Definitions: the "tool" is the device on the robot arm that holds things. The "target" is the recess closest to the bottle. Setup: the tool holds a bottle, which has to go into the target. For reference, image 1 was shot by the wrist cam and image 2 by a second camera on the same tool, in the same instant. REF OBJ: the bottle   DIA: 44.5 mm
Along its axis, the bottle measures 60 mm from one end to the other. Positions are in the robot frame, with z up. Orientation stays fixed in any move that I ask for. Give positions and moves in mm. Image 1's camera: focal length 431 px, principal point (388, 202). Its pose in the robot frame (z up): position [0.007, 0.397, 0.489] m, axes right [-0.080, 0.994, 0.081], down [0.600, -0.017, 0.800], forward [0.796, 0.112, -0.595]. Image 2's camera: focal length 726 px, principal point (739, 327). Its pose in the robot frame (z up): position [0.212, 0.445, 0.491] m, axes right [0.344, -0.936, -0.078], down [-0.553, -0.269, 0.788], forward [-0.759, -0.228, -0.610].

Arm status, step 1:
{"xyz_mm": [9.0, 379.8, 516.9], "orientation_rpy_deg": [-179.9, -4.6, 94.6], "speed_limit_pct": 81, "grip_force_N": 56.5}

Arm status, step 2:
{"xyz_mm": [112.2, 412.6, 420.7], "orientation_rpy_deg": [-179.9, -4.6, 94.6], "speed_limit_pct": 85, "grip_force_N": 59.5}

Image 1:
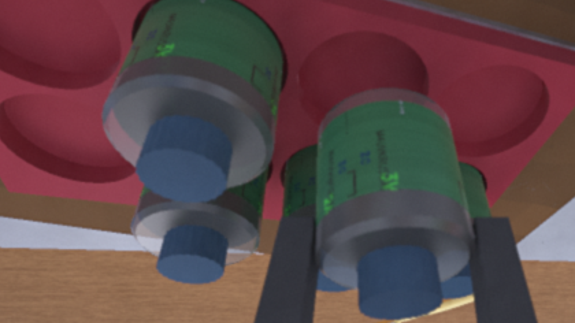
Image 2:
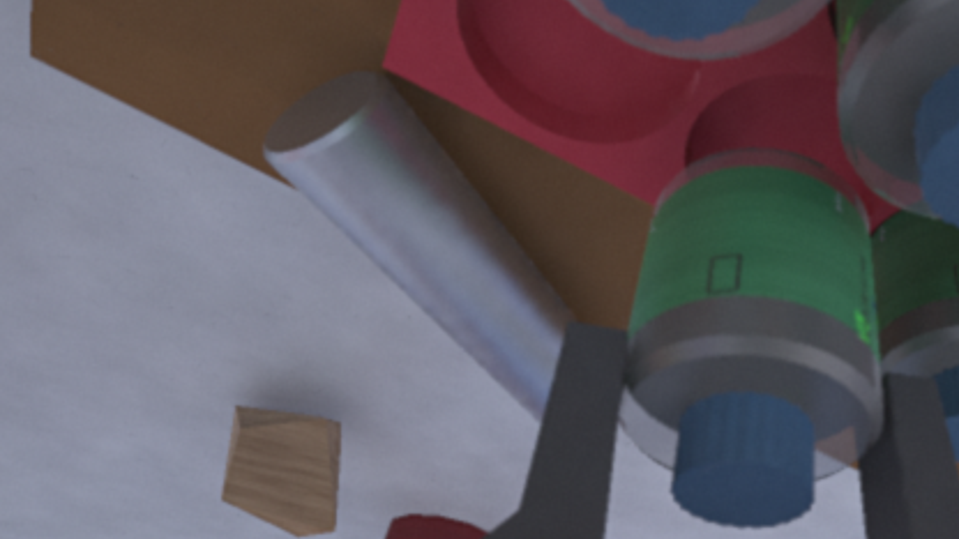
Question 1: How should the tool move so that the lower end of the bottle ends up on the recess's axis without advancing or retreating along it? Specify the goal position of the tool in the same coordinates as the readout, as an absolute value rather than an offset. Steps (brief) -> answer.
Now at [112.2, 412.6, 420.7]
Move by [0.0, -5.9, 0.0]
x: 112.2 + 0.0 = 112.2
y: 412.6 - 5.9 = 406.7
z: 420.7 + 0.0 = 420.7
Final answer: [112.2, 406.7, 420.7]

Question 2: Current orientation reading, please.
[-179.9, -4.6, 94.6]
